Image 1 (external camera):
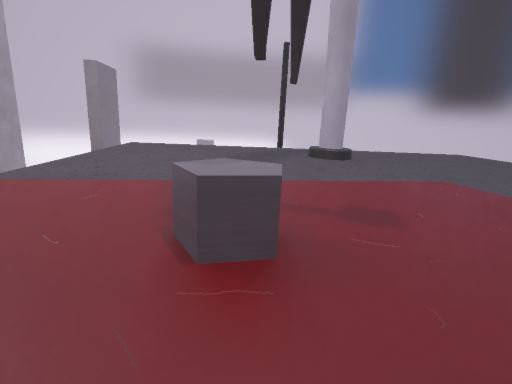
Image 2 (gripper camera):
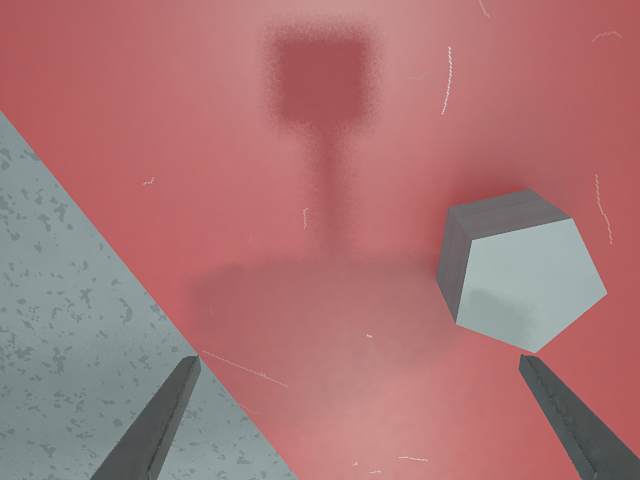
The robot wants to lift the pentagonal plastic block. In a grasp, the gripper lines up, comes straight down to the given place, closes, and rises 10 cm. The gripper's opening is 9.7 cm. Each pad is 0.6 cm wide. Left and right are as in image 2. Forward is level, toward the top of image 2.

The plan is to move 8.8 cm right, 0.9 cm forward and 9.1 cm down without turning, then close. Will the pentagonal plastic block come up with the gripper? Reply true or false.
true

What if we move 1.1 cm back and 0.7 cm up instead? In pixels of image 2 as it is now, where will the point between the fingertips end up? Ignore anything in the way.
(358, 407)

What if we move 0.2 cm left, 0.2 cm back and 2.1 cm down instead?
(350, 331)

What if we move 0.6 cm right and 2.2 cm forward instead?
(380, 299)

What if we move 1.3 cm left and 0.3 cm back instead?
(317, 370)

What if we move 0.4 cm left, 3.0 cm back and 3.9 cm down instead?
(341, 365)

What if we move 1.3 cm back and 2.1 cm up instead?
(361, 448)

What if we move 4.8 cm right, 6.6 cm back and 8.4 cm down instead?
(438, 370)
